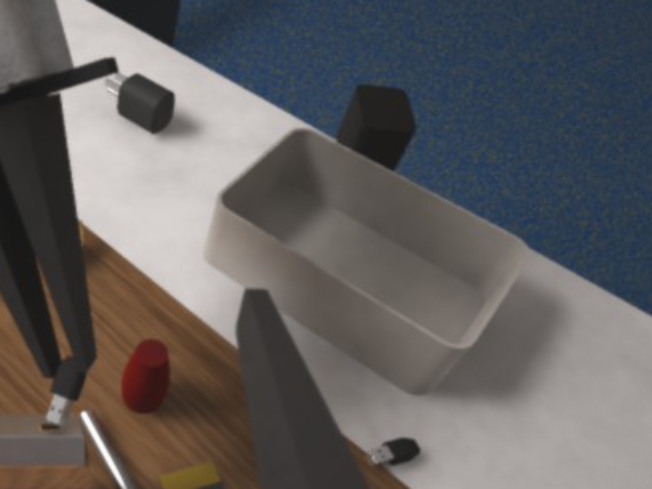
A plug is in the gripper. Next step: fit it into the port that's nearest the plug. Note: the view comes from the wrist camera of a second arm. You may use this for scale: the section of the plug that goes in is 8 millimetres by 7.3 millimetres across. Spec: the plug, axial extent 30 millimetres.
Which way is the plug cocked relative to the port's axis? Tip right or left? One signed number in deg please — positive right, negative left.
-18.4
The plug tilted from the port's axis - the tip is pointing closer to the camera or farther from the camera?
closer
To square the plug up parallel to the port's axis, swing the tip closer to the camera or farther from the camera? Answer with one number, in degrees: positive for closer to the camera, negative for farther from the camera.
-8.1
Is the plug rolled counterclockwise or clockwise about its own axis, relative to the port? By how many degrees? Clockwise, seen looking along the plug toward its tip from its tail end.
Unclear from this view: probably between 53.0 degrees clockwise and 11.0 degrees clockwise. A closer look or another angle would help.
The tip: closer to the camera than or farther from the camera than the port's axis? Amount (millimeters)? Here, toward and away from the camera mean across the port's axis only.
Can't tell exactly from this view: somewhere between 9.0 mm closer and 1.0 mm farther. A closer look or another angle would help.
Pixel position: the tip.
(54, 422)
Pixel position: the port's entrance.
(50, 427)
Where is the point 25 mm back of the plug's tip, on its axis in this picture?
(73, 368)
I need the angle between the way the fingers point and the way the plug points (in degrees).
38.9 degrees
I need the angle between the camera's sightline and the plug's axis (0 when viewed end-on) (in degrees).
81.7 degrees
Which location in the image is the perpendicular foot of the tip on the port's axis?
(50, 420)
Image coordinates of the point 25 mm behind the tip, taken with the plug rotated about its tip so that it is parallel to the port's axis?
(55, 366)
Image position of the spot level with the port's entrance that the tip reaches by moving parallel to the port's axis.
(54, 428)
